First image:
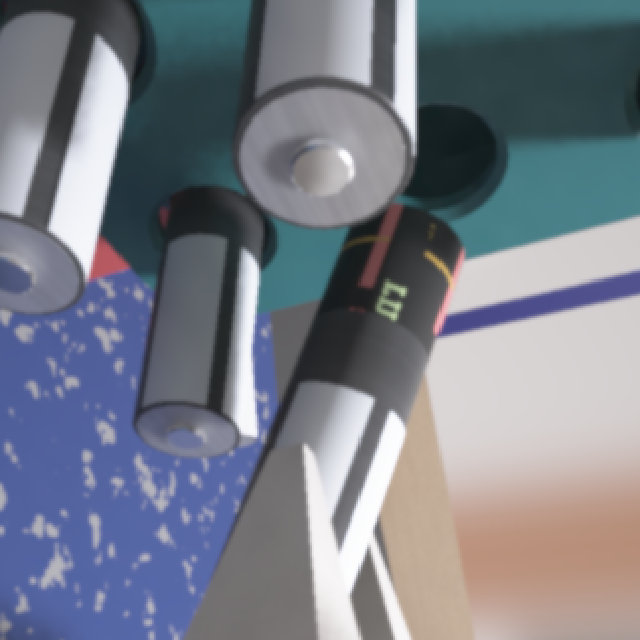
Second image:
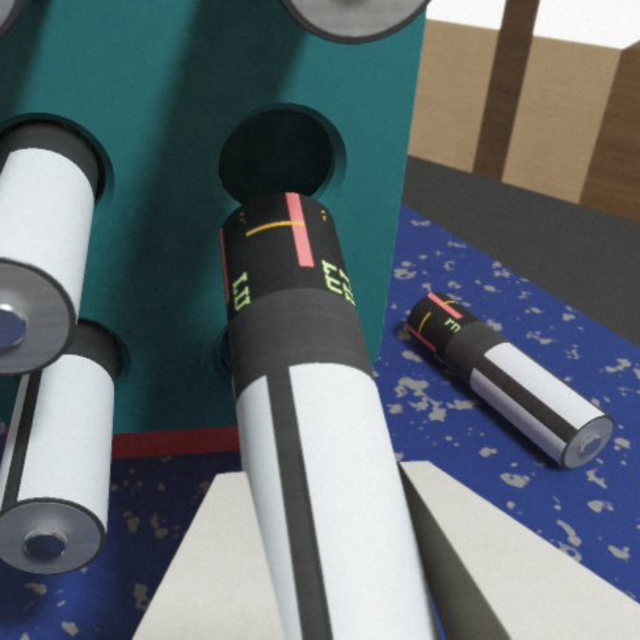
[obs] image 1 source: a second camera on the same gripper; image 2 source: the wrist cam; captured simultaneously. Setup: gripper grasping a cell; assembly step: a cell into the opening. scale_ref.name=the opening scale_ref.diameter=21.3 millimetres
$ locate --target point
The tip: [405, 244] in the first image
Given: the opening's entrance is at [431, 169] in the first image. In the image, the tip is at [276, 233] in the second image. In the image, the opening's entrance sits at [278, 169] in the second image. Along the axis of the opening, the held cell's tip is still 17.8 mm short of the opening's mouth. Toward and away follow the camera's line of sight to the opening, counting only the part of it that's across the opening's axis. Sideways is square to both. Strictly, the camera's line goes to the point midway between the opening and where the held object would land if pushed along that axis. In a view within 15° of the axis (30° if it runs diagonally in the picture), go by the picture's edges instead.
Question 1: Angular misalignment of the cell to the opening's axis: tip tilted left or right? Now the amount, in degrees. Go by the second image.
right, 6.5°
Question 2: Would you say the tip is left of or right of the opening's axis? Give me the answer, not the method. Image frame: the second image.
left
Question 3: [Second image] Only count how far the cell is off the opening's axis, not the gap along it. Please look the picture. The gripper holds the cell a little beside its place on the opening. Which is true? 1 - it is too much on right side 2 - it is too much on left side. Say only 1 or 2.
2
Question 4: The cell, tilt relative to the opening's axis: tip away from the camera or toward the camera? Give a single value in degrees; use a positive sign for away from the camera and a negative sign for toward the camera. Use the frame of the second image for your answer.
-15.8
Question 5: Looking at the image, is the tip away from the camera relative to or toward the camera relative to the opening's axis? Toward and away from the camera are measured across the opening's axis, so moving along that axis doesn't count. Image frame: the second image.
away
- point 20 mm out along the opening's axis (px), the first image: [431, 263]
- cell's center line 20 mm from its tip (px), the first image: [365, 354]
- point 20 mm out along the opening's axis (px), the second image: [299, 221]
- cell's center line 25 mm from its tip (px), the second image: [299, 365]
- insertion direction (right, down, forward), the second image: [-0.07, -0.51, 0.86]
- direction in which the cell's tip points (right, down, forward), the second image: [-0.06, -0.74, 0.67]
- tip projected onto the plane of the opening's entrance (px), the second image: [260, 186]
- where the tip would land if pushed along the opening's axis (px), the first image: [406, 160]
